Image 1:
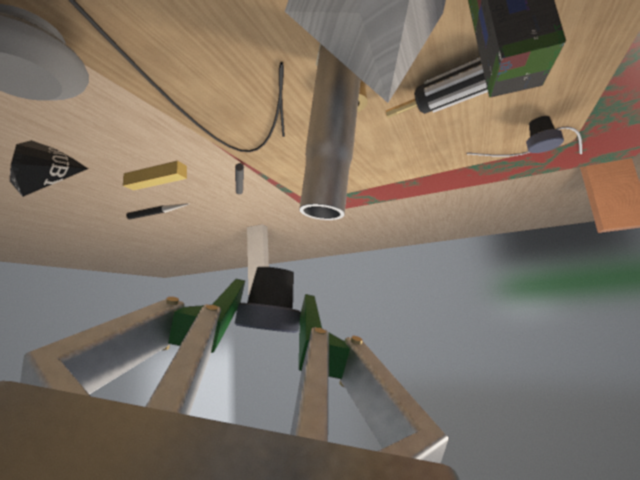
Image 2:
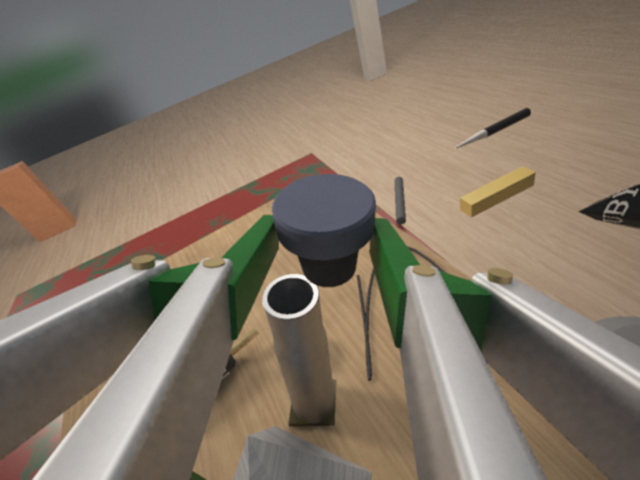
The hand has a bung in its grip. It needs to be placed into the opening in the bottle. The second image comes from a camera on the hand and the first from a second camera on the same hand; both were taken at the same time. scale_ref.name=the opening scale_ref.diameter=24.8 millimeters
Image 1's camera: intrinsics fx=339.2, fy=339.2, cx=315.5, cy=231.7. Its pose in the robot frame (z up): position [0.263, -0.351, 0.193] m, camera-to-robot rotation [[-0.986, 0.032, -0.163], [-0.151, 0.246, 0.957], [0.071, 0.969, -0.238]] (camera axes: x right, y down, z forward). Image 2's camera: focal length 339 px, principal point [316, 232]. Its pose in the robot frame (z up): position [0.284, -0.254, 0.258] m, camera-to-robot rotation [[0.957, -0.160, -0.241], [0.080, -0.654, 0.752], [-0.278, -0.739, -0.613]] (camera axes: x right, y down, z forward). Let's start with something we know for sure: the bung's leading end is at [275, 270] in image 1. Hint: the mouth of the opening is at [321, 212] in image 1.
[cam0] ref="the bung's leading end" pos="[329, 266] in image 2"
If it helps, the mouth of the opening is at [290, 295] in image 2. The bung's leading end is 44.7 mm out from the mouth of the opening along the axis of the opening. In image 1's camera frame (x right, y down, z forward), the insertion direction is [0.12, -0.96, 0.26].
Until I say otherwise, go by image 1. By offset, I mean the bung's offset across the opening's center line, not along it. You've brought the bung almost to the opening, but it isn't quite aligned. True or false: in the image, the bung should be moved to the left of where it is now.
False
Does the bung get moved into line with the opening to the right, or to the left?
right
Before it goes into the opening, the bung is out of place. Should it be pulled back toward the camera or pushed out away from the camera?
Pushed out
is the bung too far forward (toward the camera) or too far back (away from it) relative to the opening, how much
too far forward, 24 mm
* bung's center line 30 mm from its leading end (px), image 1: [266, 326]
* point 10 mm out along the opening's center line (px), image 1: [320, 227]
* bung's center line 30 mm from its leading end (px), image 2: [323, 203]
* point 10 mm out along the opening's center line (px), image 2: [287, 282]
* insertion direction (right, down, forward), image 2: [0.09, 0.76, 0.65]
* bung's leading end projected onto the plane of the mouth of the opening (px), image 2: [335, 332]
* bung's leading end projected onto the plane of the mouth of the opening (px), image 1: [286, 194]
